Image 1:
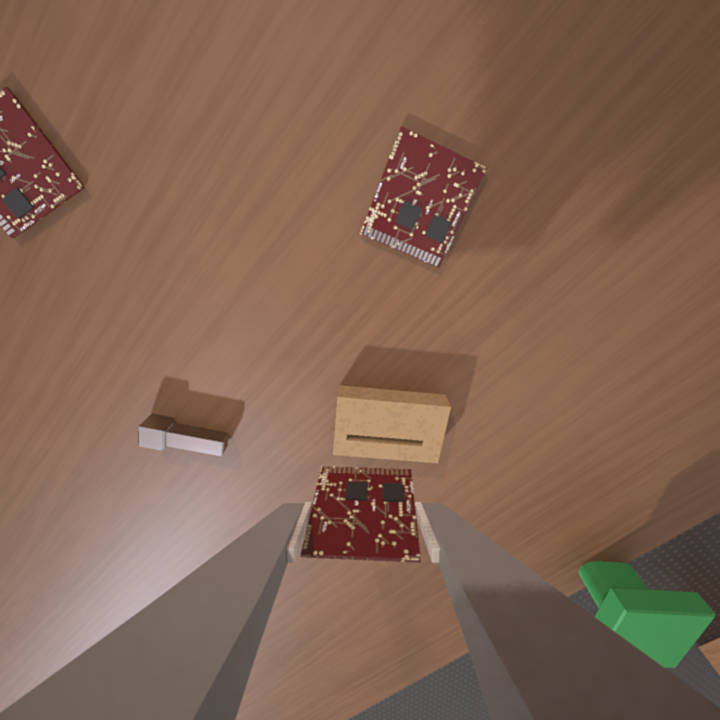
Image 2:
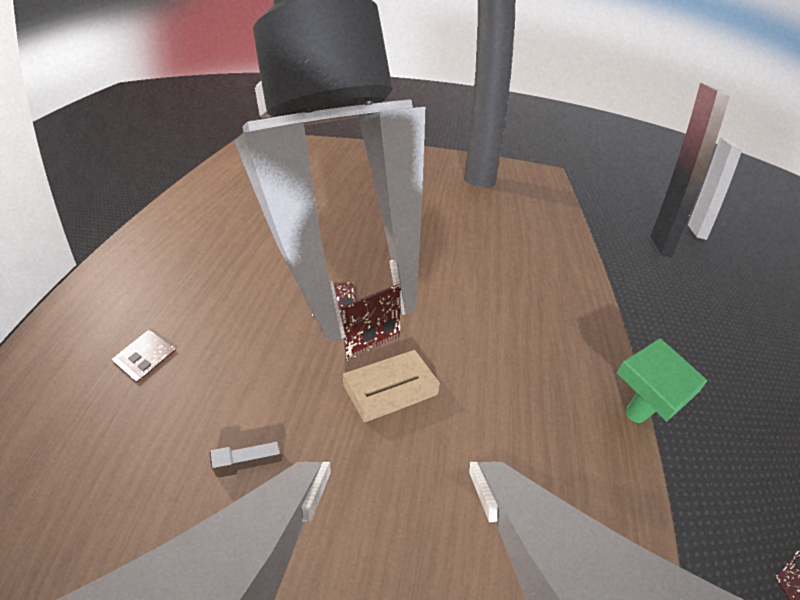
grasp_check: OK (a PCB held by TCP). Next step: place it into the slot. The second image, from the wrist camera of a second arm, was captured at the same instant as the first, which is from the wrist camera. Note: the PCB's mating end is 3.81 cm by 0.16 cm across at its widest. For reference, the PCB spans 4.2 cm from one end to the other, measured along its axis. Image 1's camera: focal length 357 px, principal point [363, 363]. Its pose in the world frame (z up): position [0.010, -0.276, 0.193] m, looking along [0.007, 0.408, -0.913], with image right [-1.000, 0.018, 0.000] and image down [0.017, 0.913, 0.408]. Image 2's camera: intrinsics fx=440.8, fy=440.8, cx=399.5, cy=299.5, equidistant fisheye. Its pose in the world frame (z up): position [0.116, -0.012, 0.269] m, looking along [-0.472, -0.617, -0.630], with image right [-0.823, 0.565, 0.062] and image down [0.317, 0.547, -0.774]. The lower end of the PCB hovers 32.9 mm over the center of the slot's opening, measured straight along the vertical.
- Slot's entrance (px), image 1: [385, 440]
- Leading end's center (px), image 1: [365, 468]
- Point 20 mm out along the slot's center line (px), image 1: [387, 466]
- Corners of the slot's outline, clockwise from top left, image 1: [347, 434], [423, 441], [422, 446], [346, 440]
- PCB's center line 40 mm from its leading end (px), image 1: [360, 552]
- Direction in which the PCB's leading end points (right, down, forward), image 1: [0.05, -0.40, 0.92]
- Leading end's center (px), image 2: [373, 347]
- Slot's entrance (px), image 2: [392, 385]
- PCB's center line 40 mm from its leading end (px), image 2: [371, 298]
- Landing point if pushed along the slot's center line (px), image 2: [372, 381]
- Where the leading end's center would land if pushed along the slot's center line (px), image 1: [365, 425]
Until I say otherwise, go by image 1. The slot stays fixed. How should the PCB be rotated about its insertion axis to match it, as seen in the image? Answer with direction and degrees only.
clockwise 5.7 degrees
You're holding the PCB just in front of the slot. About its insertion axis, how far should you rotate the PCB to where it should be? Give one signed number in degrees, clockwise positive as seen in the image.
+5.7°
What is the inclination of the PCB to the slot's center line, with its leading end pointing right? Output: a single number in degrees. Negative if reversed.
2.8
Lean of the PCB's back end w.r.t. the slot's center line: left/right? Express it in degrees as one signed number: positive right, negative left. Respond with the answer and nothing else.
-2.8
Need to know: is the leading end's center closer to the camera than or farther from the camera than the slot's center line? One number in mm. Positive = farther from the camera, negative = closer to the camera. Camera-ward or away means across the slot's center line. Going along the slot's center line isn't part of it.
-10.1
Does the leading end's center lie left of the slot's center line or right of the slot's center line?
Left
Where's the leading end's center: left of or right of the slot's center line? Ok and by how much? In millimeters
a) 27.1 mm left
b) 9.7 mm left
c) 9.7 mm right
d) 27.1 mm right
b
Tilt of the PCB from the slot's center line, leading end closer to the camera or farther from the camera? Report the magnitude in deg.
Farther, 0.6°
